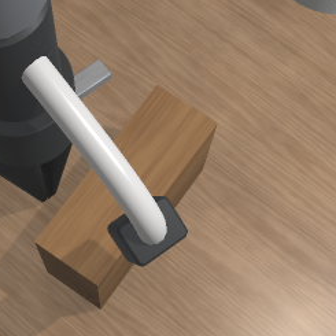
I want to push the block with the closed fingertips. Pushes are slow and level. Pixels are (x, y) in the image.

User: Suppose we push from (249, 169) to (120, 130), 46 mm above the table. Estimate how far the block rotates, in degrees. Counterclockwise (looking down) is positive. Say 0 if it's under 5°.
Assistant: 43

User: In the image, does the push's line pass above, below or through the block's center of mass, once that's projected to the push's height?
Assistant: Above it

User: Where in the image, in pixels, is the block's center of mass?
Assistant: (127, 202)
